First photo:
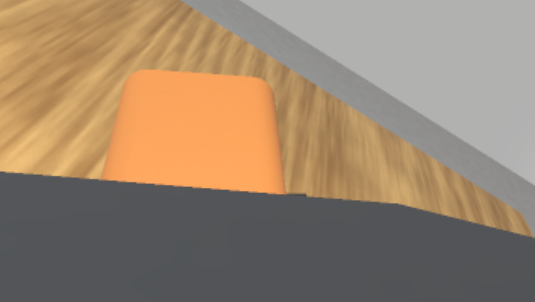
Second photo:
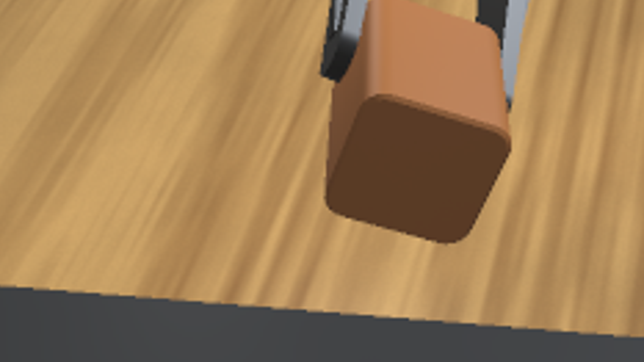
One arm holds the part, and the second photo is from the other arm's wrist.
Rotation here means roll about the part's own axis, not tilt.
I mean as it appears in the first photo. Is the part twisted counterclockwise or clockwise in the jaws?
clockwise

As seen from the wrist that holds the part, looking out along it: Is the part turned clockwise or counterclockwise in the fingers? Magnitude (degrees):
clockwise, 5°

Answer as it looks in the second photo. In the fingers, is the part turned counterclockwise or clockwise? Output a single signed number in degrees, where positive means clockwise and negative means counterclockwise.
-5
